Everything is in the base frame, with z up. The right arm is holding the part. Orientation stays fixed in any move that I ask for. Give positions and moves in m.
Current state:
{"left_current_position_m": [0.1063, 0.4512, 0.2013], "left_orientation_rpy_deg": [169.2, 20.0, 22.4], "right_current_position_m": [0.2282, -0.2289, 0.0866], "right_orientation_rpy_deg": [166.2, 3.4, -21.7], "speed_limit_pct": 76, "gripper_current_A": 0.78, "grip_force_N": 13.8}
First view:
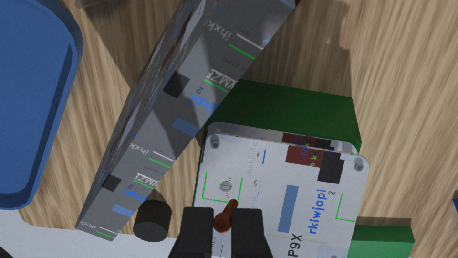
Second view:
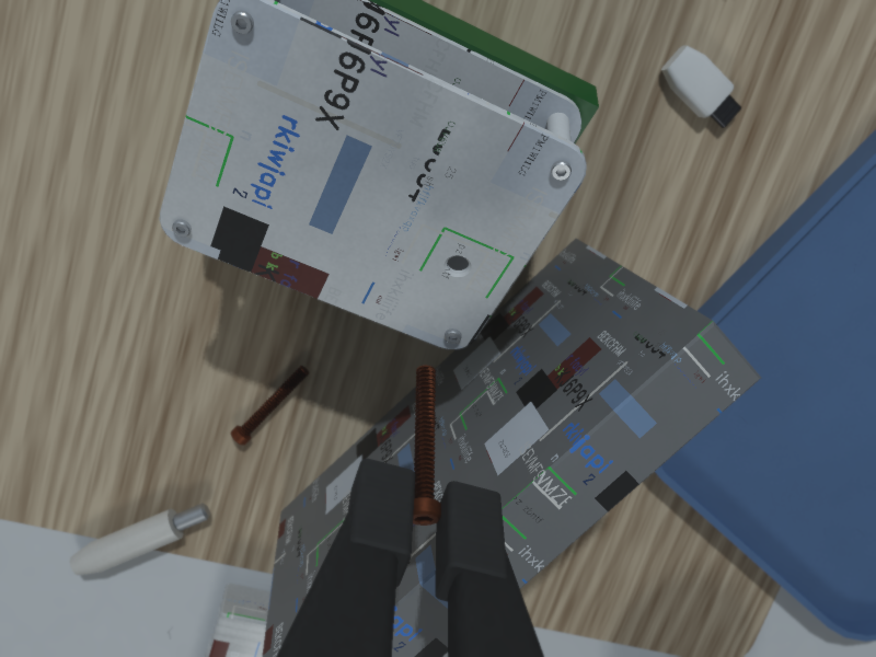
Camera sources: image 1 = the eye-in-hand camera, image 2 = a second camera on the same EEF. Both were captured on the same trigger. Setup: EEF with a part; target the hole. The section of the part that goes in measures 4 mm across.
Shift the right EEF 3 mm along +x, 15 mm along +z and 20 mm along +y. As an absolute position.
[0.2312, -0.2089, 0.1016]
